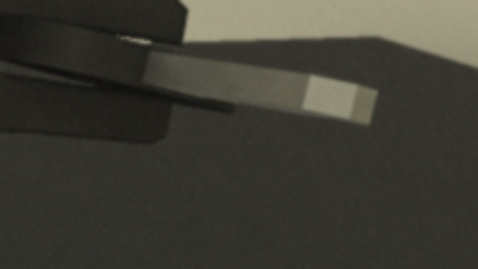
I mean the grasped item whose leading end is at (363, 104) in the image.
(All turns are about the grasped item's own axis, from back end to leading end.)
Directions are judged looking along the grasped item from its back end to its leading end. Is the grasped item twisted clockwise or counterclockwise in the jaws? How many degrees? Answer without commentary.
counterclockwise, 6°
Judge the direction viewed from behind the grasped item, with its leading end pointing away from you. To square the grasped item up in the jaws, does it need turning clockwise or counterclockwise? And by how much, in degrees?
clockwise, 6°
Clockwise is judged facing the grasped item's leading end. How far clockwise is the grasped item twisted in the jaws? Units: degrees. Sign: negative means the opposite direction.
6
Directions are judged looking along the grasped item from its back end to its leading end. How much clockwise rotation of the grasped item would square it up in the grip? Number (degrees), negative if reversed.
6
